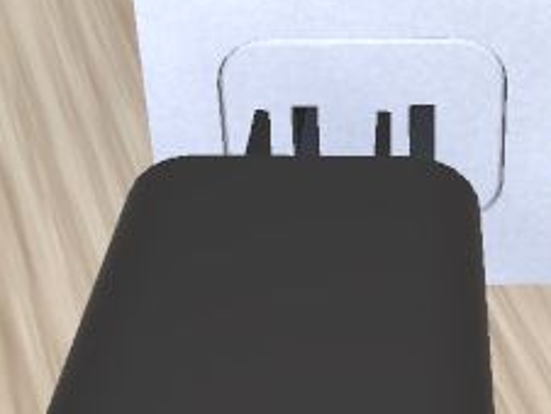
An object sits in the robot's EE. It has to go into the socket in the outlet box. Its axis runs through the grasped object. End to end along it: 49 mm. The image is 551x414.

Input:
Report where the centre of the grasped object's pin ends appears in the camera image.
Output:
(324, 132)
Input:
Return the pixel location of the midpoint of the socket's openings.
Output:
(364, 134)
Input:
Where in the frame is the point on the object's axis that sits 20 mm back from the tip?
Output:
(303, 283)
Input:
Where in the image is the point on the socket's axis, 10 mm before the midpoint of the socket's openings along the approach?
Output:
(358, 200)
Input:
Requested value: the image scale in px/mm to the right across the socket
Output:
9.2
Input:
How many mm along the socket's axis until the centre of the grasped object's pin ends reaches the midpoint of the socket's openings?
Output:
2.5 mm
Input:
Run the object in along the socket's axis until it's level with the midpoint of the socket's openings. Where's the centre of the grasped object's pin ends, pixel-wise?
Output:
(326, 117)
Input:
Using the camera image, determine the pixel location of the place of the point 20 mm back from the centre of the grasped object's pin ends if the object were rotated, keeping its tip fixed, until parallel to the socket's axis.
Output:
(303, 283)
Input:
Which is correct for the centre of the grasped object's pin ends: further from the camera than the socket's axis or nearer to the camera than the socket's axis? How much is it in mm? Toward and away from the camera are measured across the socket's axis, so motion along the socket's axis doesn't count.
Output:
1.8 mm nearer
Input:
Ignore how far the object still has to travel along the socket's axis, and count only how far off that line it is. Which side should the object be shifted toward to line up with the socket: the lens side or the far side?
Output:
the far side
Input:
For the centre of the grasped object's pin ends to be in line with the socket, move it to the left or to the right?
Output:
Right
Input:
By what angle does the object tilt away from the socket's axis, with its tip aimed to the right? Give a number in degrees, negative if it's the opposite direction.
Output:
0
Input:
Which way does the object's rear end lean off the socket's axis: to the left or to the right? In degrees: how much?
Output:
0°
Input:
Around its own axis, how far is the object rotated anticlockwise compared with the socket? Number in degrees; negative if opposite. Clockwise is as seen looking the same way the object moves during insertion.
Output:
-1
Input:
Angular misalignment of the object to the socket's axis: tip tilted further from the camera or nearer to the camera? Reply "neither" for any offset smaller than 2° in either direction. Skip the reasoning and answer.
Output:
neither
